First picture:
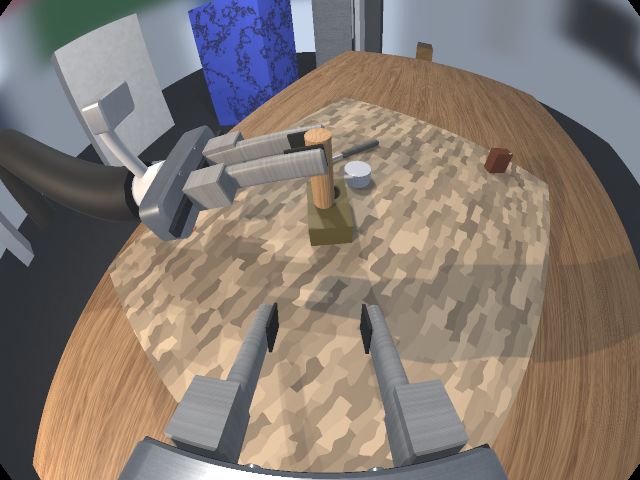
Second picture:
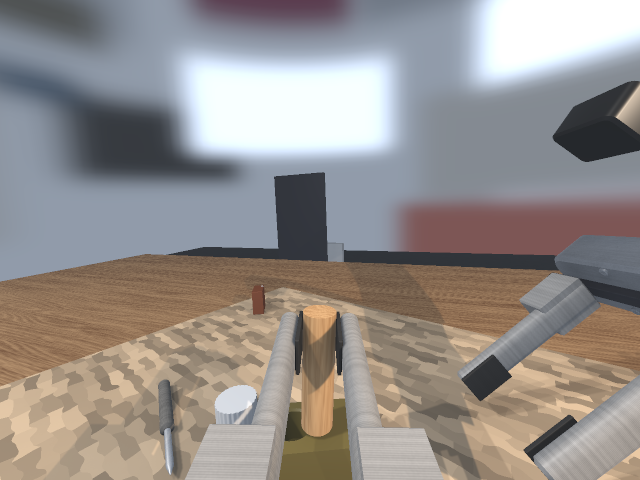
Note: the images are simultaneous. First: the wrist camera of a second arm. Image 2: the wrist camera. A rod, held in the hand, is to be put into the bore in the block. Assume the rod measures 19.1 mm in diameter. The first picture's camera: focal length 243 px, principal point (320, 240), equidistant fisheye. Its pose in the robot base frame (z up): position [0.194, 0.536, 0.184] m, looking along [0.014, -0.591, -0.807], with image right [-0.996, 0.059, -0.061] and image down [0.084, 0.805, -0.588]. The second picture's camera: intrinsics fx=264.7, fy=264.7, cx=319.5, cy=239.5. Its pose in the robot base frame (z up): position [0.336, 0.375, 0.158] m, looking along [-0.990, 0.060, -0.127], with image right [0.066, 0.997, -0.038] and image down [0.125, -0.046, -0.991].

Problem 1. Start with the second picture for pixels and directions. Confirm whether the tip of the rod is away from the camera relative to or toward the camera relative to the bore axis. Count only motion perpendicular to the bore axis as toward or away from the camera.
Toward
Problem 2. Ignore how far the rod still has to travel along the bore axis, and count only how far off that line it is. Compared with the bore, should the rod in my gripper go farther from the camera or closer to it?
It should go farther from the camera.
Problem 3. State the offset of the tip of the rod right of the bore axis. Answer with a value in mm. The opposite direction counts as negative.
14.8
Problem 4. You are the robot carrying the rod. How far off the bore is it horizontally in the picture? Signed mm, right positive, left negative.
+14.8 mm
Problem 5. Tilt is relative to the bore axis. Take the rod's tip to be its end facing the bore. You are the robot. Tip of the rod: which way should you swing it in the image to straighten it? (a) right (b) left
a
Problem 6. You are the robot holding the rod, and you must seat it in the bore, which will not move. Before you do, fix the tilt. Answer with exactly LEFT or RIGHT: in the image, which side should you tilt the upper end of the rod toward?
LEFT
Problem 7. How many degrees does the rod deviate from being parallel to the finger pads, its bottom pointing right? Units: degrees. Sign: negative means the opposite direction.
-0.7
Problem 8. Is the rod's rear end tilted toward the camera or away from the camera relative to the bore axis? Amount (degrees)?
Toward, 1.3°
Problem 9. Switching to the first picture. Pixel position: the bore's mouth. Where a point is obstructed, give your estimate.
(328, 192)
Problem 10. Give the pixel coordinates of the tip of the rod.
(324, 200)
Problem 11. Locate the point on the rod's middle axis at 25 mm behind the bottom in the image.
(322, 181)
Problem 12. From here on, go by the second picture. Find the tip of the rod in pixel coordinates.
(316, 422)
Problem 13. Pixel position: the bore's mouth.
(292, 423)
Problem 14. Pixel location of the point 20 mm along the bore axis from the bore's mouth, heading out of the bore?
(291, 394)
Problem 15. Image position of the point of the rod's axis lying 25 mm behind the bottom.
(317, 385)
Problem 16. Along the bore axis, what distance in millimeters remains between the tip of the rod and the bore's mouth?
3.1 mm
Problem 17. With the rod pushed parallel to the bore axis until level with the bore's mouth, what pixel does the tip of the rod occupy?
(317, 427)
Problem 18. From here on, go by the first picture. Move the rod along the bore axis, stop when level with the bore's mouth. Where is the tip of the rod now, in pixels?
(324, 203)
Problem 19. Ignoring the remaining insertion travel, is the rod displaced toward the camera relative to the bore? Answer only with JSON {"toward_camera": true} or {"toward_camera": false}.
{"toward_camera": true}
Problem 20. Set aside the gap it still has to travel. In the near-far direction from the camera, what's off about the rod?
It's too near the camera.
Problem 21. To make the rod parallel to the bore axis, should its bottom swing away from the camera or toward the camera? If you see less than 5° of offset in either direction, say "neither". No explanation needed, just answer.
neither
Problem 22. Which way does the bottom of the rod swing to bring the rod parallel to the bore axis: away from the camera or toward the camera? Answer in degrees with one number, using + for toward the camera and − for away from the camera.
3.6
